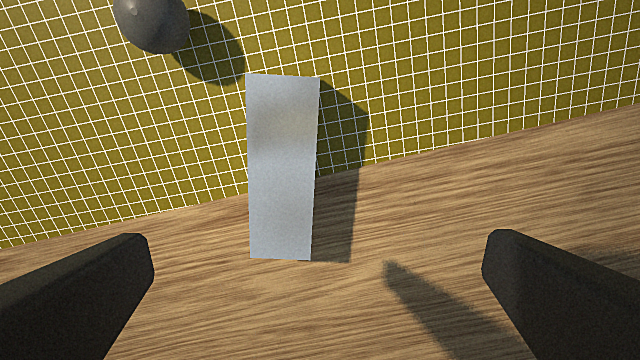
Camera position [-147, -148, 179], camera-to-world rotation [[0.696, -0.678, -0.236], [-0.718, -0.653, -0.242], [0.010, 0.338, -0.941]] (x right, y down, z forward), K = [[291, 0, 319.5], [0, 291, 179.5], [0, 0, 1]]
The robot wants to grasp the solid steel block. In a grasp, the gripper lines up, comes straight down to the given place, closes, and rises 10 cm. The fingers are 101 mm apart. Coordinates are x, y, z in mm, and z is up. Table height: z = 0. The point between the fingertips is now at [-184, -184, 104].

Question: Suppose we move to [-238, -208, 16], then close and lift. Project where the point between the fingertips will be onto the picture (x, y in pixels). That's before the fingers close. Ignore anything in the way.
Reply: [286, 248]

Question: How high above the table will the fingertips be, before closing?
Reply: 16 mm

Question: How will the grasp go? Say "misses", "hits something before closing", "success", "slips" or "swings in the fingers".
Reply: swings in the fingers
